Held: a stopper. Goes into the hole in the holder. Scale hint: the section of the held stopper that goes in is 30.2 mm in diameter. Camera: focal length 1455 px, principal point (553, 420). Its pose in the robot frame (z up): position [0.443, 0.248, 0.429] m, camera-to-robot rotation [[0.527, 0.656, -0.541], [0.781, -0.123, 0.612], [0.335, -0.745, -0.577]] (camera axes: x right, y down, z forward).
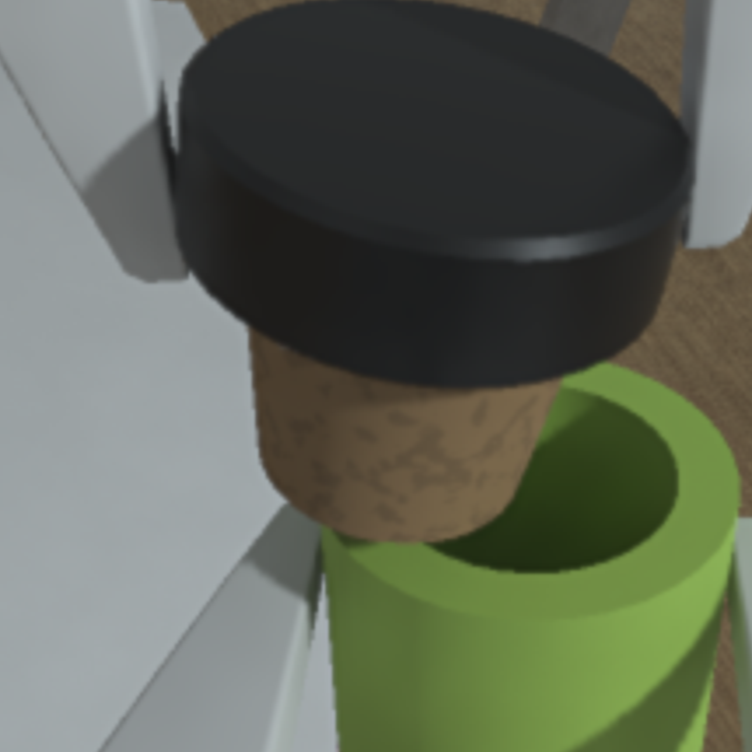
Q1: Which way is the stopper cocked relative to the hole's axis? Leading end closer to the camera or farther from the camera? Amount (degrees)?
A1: Farther, 2°
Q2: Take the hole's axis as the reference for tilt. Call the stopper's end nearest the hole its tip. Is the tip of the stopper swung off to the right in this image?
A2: No.
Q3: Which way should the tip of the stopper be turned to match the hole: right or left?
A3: Right
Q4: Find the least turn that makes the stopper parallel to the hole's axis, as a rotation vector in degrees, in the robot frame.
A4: [6, -6, 0]
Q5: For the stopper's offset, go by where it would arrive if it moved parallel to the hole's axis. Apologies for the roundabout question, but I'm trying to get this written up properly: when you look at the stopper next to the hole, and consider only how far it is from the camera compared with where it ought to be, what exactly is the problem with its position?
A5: It's too close to the camera
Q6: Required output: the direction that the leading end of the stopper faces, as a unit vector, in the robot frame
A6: [0.07, 0.13, -0.99]
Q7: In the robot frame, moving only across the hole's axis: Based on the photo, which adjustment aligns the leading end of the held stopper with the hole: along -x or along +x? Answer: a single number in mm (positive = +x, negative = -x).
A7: 2.3
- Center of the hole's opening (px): (530, 470)
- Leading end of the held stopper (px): (391, 451)
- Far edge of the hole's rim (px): (525, 383)
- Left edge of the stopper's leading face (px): (259, 436)
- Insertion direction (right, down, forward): [-0.04, 0.80, 0.61]
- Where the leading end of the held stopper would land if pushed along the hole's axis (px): (393, 504)
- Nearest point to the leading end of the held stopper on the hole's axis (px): (532, 418)
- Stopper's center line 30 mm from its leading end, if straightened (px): (381, 173)
